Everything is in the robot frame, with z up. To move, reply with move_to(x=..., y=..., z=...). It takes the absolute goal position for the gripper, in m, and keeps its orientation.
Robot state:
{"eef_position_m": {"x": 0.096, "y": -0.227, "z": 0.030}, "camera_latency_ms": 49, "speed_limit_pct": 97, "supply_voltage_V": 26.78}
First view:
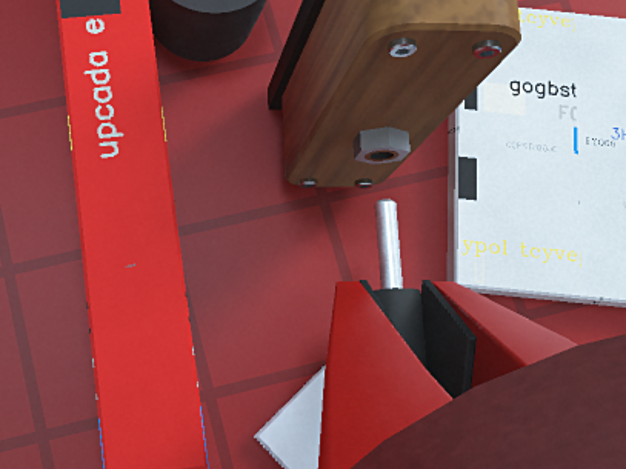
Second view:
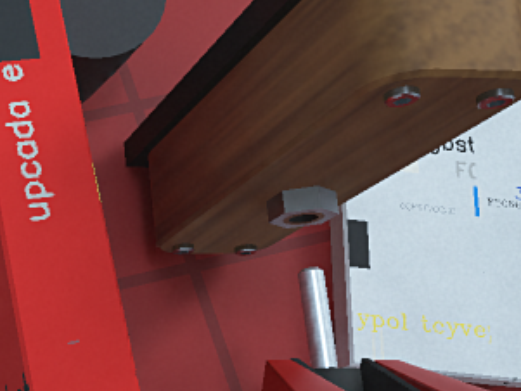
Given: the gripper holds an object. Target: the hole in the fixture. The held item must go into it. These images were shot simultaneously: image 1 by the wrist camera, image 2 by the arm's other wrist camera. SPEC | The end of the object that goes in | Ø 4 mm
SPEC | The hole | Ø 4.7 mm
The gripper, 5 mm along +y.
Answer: move_to(x=0.096, y=-0.222, z=0.030)
